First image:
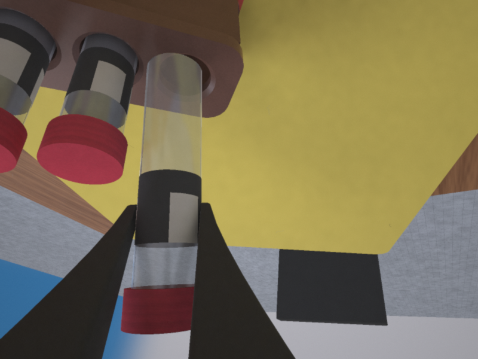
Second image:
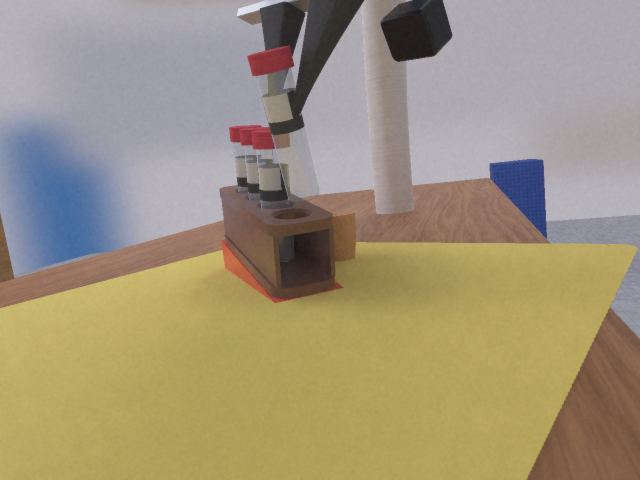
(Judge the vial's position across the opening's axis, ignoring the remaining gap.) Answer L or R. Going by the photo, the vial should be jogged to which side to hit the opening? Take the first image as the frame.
R

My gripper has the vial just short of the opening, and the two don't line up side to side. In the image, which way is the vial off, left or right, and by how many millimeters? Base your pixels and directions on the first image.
Left, 4 mm

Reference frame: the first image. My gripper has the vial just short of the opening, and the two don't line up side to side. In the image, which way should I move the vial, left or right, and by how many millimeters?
Right, 4 mm

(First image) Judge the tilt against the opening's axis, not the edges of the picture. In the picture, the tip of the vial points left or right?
left

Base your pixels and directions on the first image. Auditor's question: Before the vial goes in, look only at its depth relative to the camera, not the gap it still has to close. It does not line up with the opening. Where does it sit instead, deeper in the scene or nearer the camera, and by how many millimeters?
Nearer the camera, 11 mm

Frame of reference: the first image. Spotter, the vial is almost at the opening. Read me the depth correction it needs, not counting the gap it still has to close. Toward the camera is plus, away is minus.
-11 mm

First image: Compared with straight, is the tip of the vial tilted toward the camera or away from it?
The tip is tilted 12° toward the camera.
